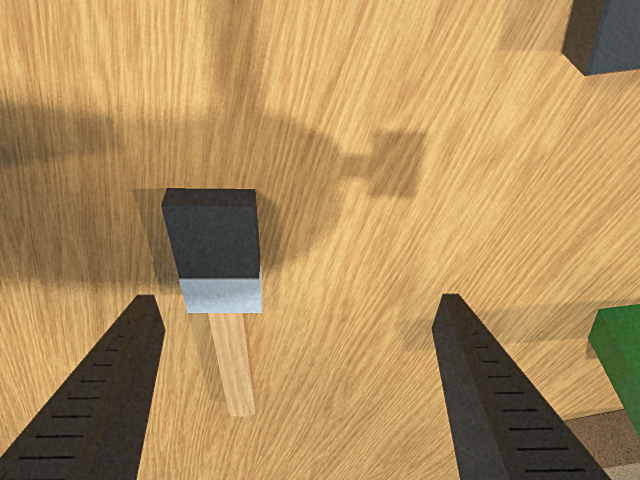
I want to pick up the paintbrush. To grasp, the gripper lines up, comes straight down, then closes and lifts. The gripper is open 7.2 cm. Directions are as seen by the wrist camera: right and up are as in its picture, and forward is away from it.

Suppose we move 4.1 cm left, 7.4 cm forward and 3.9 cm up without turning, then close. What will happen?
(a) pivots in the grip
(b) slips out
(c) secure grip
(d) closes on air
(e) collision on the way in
c

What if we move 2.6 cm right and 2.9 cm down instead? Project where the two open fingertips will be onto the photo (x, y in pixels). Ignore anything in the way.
(261, 424) and (535, 420)

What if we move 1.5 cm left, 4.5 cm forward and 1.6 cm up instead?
(161, 246) and (364, 246)

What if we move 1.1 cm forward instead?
(173, 306) and (427, 305)

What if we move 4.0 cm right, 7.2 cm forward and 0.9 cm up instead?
(317, 265) and (490, 264)

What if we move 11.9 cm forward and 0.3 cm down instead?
(238, 282) and (379, 282)

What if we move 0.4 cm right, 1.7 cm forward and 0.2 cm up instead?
(192, 295) and (436, 294)

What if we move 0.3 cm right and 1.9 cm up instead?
(173, 237) and (449, 237)

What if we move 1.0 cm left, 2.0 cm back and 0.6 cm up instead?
(81, 301) and (412, 300)
